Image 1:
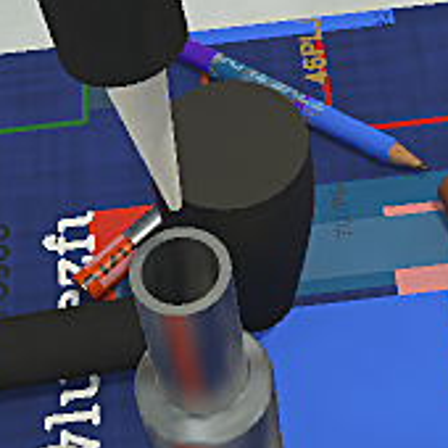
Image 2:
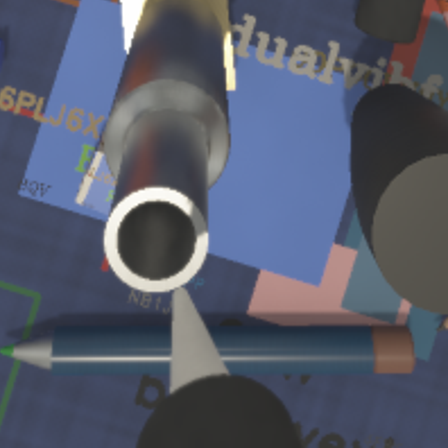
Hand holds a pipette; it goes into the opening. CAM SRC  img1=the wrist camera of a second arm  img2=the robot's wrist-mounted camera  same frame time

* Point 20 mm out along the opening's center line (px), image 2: [149, 304]
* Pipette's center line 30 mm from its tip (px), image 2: [205, 411]
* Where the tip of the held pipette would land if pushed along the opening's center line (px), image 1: [183, 245]
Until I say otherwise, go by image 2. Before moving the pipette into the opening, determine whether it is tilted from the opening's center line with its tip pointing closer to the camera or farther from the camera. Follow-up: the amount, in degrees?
Farther, 3°
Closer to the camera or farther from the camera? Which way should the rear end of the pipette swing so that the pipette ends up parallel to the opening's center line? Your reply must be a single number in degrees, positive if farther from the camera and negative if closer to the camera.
3
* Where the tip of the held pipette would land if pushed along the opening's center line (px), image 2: [182, 253]
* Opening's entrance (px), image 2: [156, 240]
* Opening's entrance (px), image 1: [180, 270]
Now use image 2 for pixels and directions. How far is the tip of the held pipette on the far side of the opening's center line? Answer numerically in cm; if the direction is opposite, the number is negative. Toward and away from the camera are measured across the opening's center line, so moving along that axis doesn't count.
0.2
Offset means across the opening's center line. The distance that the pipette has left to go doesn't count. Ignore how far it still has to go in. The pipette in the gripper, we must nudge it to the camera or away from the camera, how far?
To the camera, 2 mm.
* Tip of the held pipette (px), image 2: [180, 294]
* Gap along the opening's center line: 1.3 cm
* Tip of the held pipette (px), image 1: [175, 205]
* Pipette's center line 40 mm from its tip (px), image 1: [122, 38]
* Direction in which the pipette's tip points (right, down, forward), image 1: [0.16, 0.67, 0.72]
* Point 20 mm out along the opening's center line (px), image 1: [167, 208]
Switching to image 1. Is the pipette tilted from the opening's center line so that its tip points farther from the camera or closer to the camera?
Closer
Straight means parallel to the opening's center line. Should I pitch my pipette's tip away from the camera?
Yes.
